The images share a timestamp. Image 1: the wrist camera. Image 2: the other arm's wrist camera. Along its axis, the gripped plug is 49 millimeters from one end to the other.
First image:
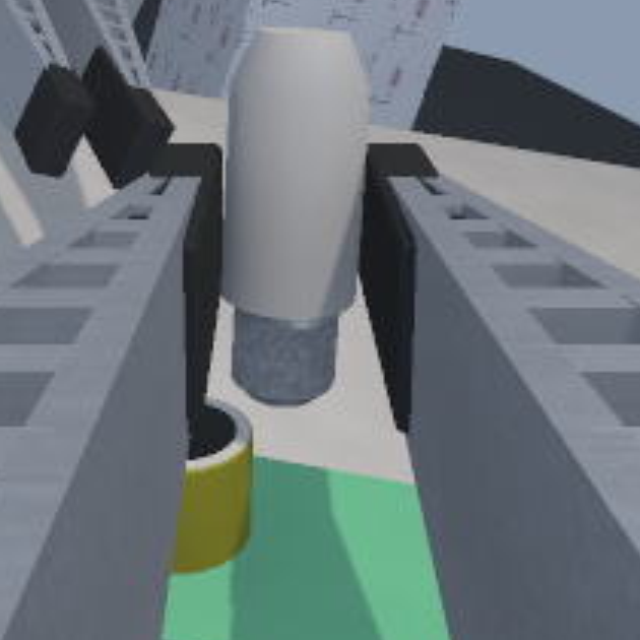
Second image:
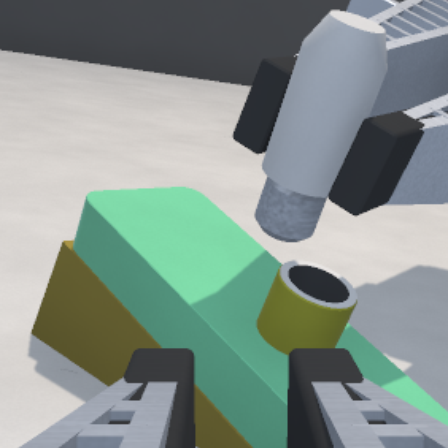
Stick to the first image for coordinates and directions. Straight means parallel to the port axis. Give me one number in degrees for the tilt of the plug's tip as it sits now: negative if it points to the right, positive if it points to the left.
+2°

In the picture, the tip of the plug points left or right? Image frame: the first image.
left

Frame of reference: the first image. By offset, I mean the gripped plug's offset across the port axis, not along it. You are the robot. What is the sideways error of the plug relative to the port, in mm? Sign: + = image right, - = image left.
+13 mm

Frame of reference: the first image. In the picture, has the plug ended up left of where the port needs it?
No
